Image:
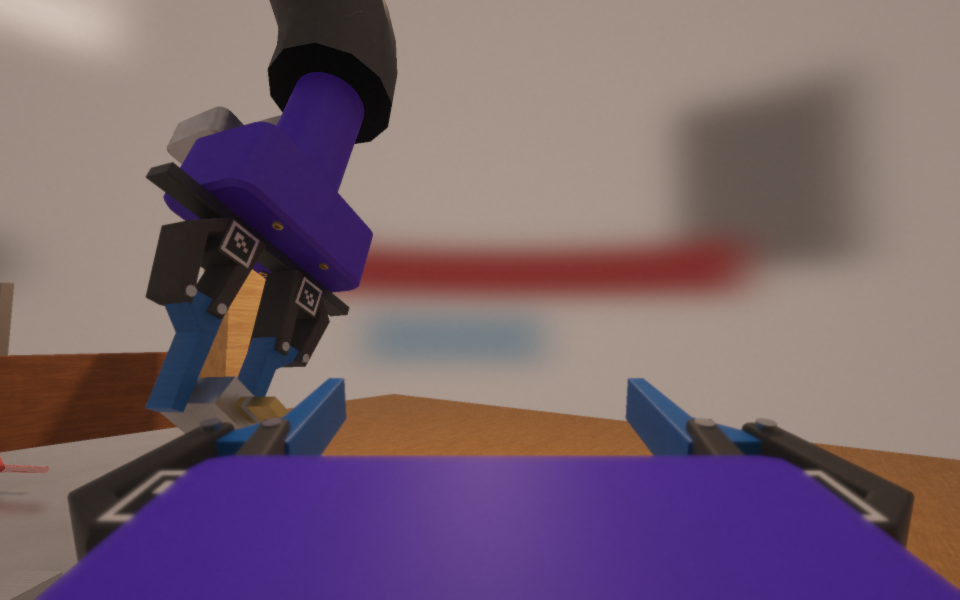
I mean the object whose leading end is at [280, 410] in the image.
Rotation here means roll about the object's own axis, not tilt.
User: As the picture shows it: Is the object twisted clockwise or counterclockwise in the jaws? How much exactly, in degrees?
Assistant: 19° clockwise
